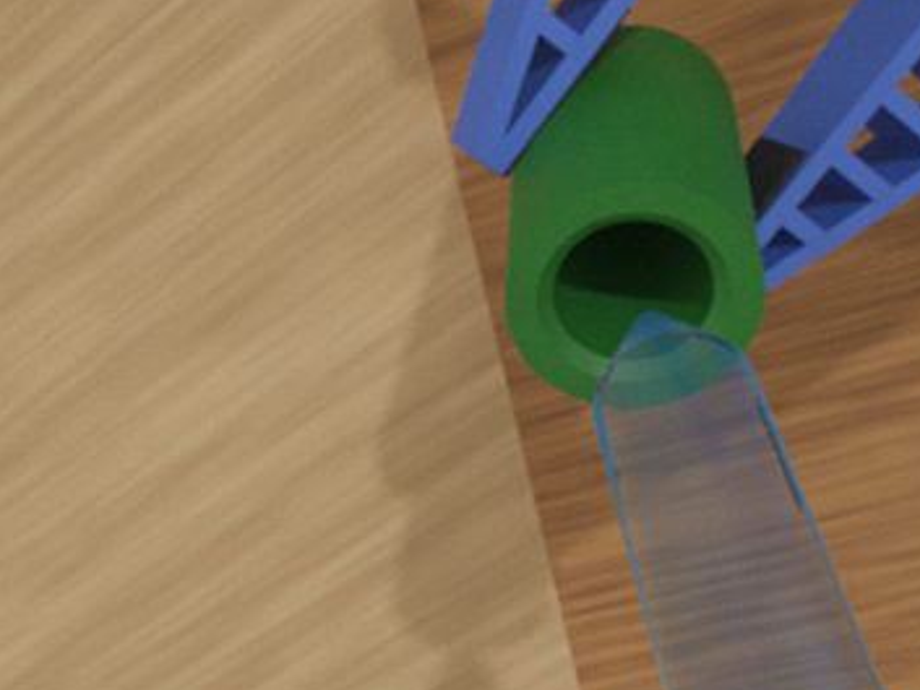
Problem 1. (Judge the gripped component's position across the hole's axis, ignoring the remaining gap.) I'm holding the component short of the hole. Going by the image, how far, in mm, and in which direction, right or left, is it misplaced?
1.3 mm, right

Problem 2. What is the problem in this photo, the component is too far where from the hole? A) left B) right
B

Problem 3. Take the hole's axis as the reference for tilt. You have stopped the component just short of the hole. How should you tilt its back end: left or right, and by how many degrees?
Left, 7°

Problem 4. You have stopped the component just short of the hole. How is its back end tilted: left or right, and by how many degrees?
Right, 7°

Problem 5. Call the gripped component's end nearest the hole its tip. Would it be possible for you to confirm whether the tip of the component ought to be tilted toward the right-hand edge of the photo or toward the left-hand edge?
It ought to be tilted toward the right-hand edge.

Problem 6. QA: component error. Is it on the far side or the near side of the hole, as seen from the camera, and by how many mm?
Near side, 4.6 mm
